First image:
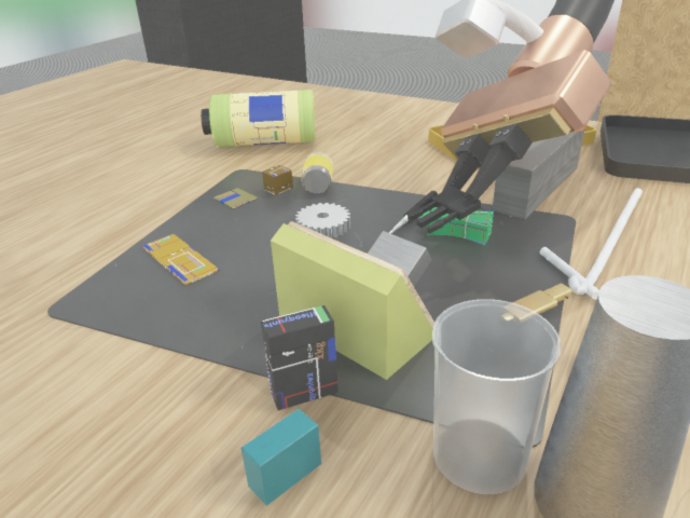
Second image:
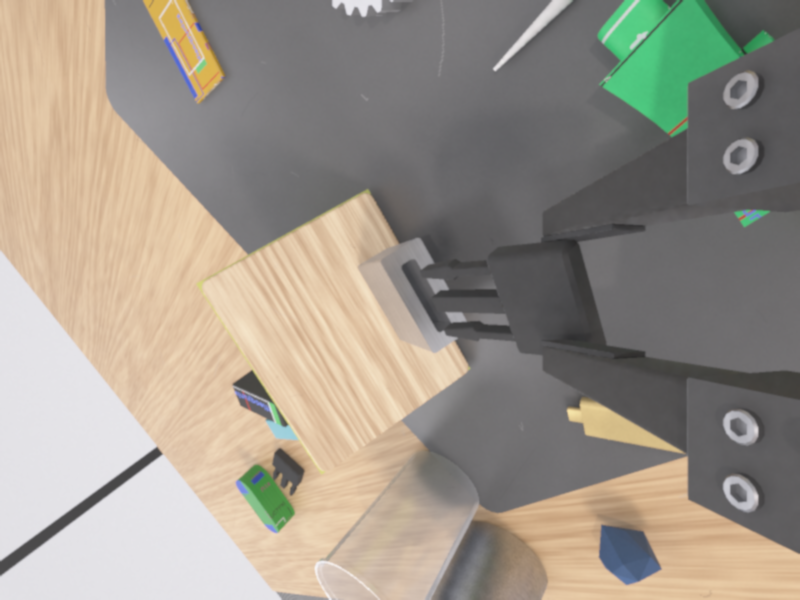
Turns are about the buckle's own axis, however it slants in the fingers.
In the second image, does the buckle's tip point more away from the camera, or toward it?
away
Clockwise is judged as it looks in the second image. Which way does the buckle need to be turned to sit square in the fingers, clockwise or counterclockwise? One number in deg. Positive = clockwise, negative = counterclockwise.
30
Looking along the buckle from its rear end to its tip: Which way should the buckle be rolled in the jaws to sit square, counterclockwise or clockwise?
clockwise
